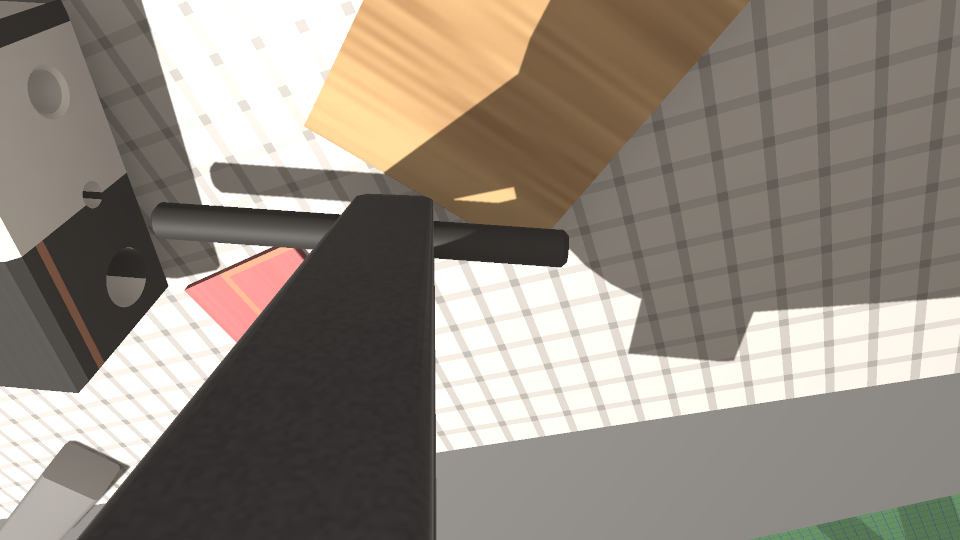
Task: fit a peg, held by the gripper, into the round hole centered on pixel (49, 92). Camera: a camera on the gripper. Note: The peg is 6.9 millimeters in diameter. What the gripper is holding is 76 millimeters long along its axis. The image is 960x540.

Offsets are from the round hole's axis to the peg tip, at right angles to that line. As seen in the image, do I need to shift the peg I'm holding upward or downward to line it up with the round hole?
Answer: upward
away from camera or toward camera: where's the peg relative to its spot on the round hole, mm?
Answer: away from camera, 12.0 mm
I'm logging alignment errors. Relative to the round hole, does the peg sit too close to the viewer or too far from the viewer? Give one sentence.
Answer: It sits too far from the viewer.
